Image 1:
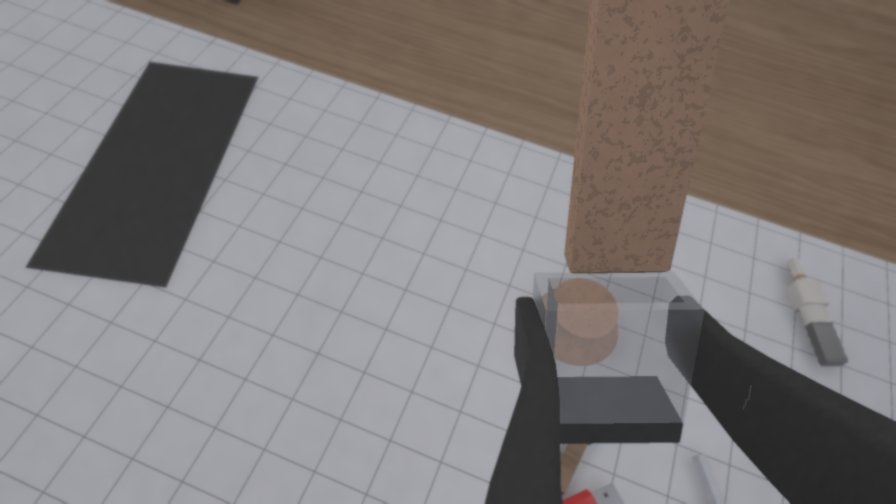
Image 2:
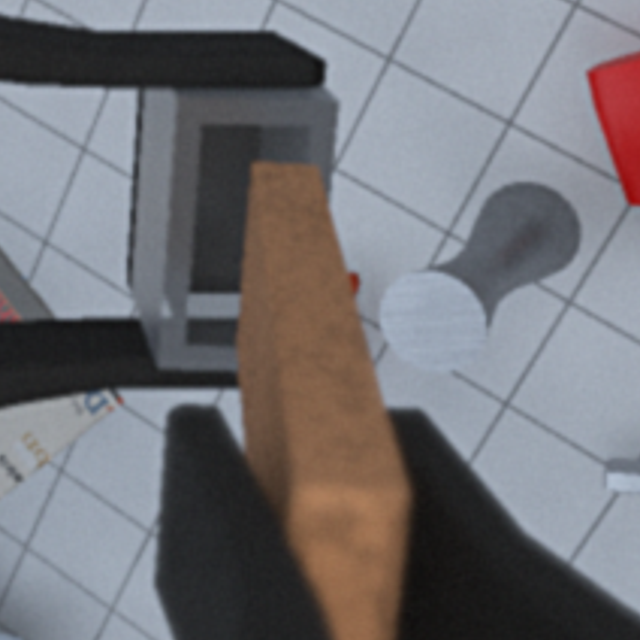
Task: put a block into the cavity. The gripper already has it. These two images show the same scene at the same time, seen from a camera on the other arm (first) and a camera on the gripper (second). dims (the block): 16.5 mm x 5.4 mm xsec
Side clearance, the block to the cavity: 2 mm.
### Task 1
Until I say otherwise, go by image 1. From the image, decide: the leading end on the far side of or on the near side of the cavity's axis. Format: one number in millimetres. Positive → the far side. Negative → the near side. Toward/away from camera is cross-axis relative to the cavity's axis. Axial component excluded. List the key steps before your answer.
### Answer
Image 1: leading end at (615, 267), cavity at (613, 289)
Image 2: leading end at (276, 253), cavity at (246, 238)
Let g be the gap along the axis, d the offset away from image 1's camera, and s the offset to the right in image 1
s ≈ -0.2 mm
In image 1 it looks 3.8 mm out along the axis: 0.9 g + 0.44 d = 3.8
In image 2 it looks 1.4 mm across the axis (right is positive): 0.63 d - 0.78 s = 1.4
Solving: g = 3.3 mm, d = 2.0 mm
Answer: 2.0

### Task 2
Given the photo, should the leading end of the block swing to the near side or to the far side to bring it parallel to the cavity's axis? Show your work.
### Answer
If it were straight, the block would be seen about 66° from end-on
It's seen about 58° from end-on
Its tail end leans 66 - 58 = 8° to the near side, so its leading end points to the far side
Answer: Near side

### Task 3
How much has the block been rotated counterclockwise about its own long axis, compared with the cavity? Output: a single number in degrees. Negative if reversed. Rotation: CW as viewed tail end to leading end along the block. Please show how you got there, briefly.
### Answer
Across its leading end, its midline runs from (572, 267) to (658, 266)
Matched to the cavity, that would run from (572, 267) to (658, 266)
So it's rolled about 0°
Answer: 0

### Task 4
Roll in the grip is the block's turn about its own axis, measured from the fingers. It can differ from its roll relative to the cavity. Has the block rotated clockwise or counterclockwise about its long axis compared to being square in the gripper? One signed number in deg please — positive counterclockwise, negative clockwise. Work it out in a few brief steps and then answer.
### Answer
Across its leading end, its midline runs from (572, 267) to (658, 266)
Square in the fingers, that would run from (572, 267) to (658, 266)
So it's rolled about 0°
Answer: 0

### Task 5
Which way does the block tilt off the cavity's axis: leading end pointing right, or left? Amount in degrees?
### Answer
2° left

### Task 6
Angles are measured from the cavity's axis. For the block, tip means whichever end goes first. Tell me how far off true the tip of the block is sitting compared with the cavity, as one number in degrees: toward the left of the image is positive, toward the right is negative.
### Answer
2°
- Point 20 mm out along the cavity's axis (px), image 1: (627, 173)
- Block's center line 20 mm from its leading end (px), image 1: (632, 156)
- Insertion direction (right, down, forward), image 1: [0.01, 0.92, 0.40]
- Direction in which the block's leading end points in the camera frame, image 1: [0.01, 0.85, 0.52]
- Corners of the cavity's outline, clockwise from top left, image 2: (201, 123), (310, 126), (290, 348), (184, 345)
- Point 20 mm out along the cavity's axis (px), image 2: (290, 310)
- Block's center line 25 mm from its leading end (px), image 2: (290, 348)
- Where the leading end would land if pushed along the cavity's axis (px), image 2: (269, 243)
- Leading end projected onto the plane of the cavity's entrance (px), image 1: (613, 284)
